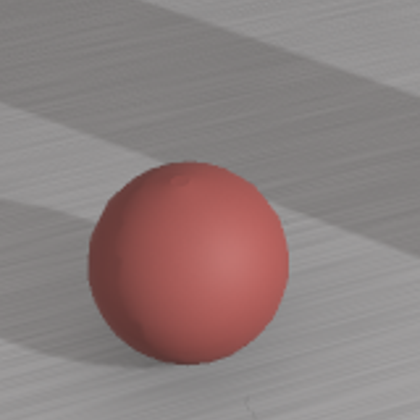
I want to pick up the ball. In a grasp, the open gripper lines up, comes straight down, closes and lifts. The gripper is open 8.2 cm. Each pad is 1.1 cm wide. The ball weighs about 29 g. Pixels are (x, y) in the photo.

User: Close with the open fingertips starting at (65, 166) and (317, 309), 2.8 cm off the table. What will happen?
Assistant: It's held firmly, and lifts cleanly.
